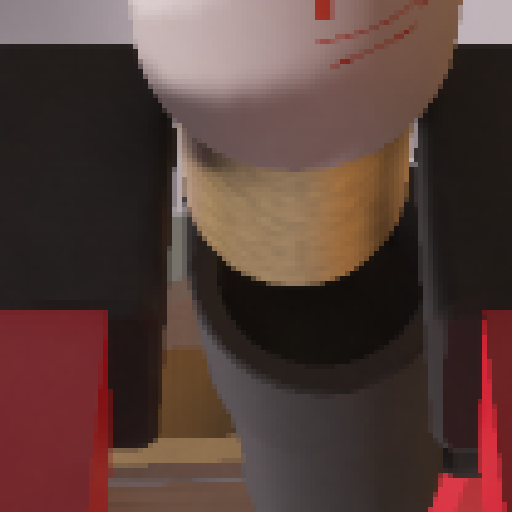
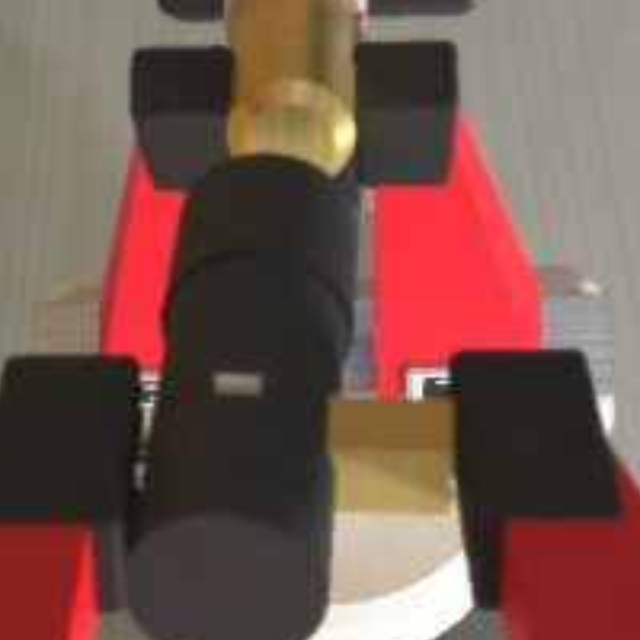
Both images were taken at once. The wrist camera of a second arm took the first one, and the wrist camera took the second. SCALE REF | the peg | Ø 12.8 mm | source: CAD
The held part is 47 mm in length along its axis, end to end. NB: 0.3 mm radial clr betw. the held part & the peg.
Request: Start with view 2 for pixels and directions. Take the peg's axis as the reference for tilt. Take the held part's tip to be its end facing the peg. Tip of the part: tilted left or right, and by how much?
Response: Right by 2.1°
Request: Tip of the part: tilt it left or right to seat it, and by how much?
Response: Left by 2.1°
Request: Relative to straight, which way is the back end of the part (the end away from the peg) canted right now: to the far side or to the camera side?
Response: Far side
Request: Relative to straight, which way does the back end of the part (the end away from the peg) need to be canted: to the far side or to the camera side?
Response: Camera side
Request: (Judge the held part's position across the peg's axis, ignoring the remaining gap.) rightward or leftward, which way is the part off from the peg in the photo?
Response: leftward
